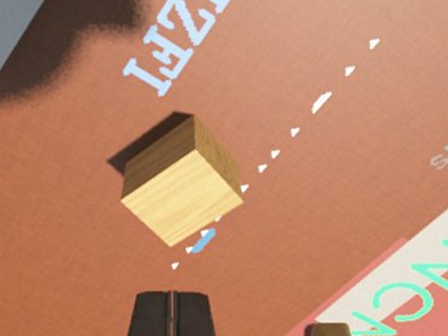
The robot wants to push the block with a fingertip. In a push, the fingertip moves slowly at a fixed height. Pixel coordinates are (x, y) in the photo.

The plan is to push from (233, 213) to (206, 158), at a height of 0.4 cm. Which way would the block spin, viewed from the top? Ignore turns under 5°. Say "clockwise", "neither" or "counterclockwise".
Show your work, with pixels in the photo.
In the photo, it goes mostly up.
The center of mass is at (182, 181). Projected to the push's height, it's at (182, 169).
The push's line passes right of the center of mass.
Pushing up, right of the center of mass, turns it counterclockwise.
Answer: counterclockwise
